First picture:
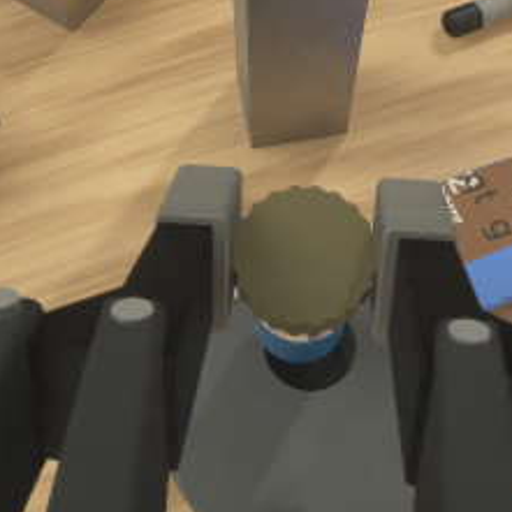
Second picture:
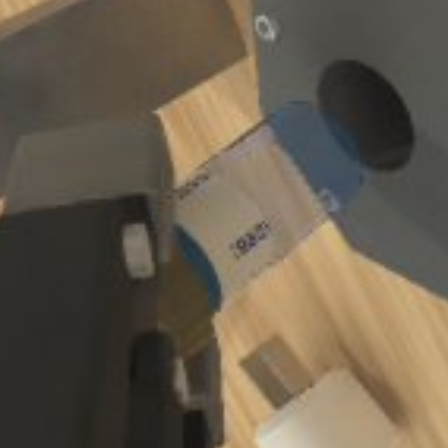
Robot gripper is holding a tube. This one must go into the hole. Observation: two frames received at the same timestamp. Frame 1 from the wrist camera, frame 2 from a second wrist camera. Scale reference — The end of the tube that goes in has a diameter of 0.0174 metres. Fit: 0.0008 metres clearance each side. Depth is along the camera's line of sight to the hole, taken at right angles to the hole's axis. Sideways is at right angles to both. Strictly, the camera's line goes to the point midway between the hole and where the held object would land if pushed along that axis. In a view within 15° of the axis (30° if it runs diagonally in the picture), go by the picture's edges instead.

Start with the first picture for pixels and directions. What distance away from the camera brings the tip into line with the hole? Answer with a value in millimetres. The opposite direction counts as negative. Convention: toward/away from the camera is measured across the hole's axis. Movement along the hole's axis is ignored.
-2.8
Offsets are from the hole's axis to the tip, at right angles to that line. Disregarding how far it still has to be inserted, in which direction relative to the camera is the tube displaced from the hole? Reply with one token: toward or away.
away
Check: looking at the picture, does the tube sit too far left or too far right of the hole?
Too far left
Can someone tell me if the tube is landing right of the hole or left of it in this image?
It's landing left of it.
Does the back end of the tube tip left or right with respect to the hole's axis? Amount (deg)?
0 degrees
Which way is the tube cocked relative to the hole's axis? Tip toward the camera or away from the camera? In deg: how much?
Away, 5 degrees
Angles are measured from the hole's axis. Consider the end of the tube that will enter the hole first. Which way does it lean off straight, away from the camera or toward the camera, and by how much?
Away from the camera, 5°
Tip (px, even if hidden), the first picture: [299, 320]
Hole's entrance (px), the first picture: [310, 346]
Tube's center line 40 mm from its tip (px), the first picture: [304, 260]
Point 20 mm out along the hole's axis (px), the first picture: [314, 314]
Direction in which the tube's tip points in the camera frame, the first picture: [-0.10, 0.32, 0.94]
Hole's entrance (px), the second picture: [364, 116]
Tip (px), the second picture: [319, 149]
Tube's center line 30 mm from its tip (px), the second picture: [182, 258]
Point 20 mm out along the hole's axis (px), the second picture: [271, 181]
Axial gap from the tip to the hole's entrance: 7.5 mm
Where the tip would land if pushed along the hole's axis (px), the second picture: [352, 126]
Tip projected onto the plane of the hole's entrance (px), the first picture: [298, 331]
